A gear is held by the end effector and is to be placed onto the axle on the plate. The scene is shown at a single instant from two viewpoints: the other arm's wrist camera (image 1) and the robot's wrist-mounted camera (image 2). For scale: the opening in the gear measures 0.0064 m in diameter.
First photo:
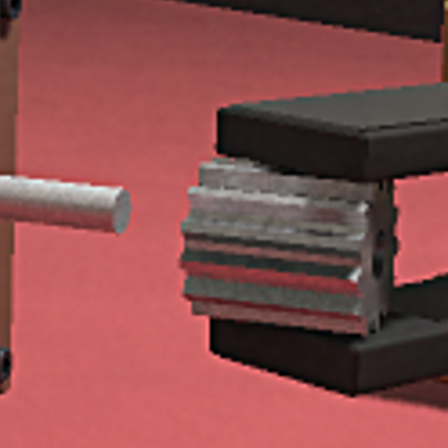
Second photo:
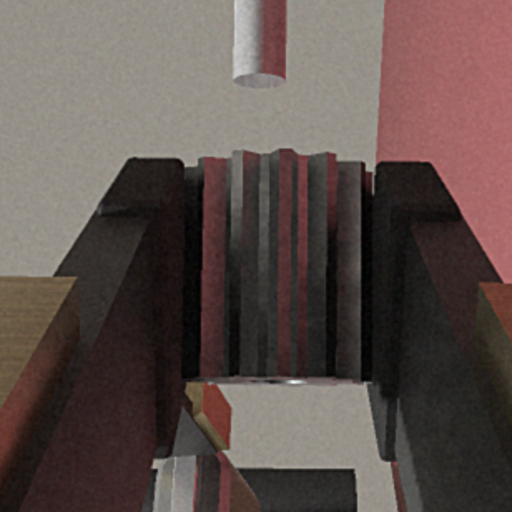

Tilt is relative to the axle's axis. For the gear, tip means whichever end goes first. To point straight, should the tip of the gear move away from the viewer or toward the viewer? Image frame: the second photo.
toward
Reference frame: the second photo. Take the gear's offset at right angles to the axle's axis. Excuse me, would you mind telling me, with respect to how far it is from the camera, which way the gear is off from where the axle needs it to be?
Too near the camera
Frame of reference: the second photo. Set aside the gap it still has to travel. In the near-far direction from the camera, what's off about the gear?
It's too near the camera.
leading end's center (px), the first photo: [205, 235]
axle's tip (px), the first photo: [122, 211]
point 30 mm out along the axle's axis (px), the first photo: [346, 237]
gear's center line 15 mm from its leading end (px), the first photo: [320, 248]
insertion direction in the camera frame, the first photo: [-0.90, -0.07, 0.43]
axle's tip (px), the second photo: [259, 81]
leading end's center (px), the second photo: [279, 173]
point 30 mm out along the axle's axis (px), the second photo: [255, 351]
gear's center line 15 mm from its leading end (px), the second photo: [277, 311]
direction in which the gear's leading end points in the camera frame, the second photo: [0.01, -0.99, 0.12]
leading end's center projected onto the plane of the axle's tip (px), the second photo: [280, 75]
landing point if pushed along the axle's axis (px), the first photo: [128, 226]
